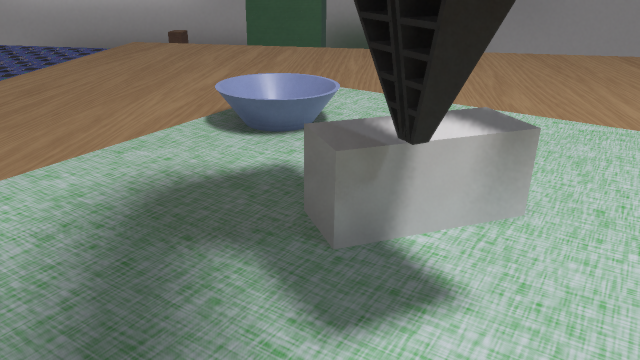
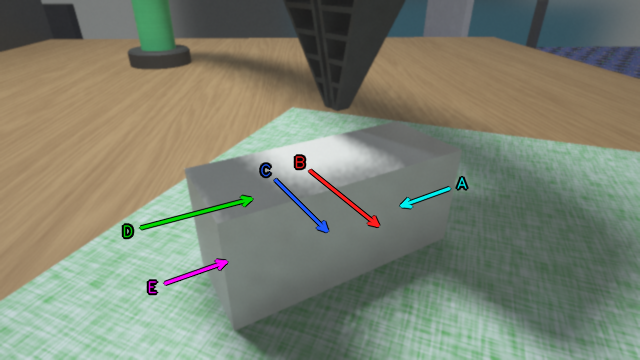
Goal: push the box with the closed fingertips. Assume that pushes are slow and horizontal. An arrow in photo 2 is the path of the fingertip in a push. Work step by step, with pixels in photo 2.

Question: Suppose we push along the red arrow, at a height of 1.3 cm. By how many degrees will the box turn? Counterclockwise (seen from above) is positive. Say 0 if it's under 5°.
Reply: Center of mass: (329, 207)
Path: (310, 170) to (377, 225)
Looking along the push, its line passes 2.1 cm left of the center of mass.
Pushing on the left turns it clockwise.
Answer: -44
